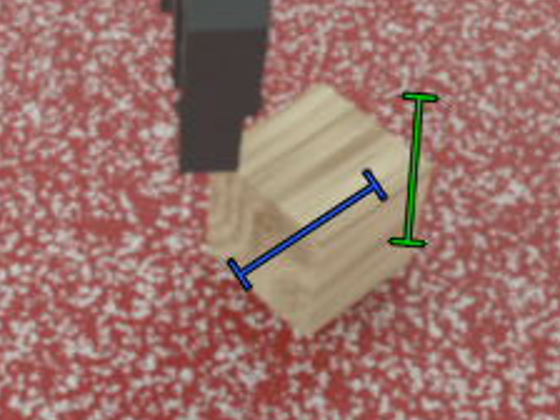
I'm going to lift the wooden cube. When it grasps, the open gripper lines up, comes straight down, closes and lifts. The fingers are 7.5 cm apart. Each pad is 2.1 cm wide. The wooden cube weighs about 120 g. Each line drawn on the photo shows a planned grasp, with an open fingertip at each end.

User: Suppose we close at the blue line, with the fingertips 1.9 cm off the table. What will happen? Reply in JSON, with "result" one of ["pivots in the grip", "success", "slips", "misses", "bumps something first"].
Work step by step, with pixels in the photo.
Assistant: Open fingertips: [239, 274] and [375, 184]
Way in: clear.
The fingers overlap it by 4.0 cm from their tips.
Width at the pads: 5.9 cm
Once gripped, the pads press on it head-on.
Weight: about 120 g
Center of mass: [314, 209], 0.1 cm horizontally from the middle of where it's gripped
The pads can hold that.
Answer: {"result": "success"}
